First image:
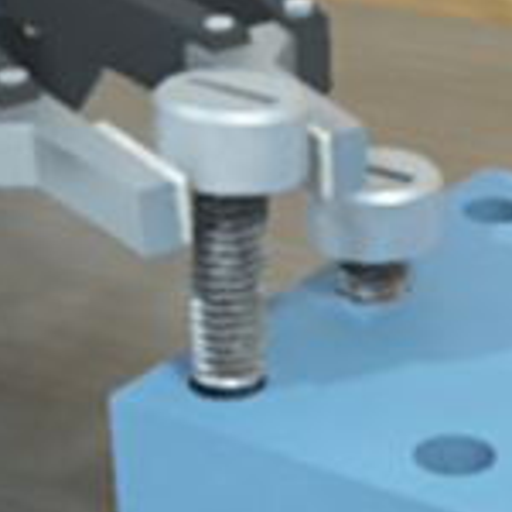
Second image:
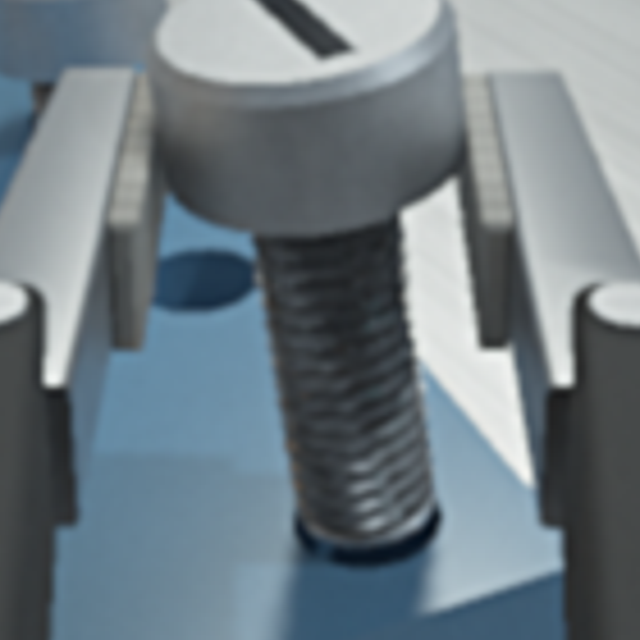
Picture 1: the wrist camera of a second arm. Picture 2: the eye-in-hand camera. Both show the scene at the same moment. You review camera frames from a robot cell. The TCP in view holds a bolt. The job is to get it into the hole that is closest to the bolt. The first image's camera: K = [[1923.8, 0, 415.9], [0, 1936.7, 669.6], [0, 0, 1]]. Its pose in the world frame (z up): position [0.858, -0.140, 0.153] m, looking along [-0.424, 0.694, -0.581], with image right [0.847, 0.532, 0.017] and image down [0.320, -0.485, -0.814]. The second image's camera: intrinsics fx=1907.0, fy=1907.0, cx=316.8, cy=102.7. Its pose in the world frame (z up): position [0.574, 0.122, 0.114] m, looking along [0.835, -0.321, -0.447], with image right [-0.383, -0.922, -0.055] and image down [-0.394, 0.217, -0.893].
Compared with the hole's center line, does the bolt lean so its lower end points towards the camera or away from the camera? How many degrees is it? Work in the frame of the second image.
away, 0.2 degrees
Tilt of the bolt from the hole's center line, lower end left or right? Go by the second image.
right
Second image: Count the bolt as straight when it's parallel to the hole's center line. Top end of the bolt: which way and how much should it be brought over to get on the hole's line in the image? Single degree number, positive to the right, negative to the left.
4.0°
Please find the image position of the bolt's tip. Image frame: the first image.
(226, 372)
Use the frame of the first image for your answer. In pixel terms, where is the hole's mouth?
(227, 382)
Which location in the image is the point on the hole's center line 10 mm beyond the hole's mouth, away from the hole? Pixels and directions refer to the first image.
(224, 323)
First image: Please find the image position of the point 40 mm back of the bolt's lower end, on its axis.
(231, 117)
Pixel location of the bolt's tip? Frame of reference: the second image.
(366, 502)
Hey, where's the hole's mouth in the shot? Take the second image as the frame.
(367, 518)
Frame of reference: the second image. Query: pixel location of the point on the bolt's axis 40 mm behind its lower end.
(304, 66)
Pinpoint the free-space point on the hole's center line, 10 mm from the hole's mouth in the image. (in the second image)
(361, 419)
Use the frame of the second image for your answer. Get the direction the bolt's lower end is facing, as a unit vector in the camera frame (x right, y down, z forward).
[0.12, 0.89, 0.45]
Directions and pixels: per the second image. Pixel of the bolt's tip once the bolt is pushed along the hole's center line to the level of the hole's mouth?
(367, 518)
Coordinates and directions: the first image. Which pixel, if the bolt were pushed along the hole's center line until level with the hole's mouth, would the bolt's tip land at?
(227, 382)
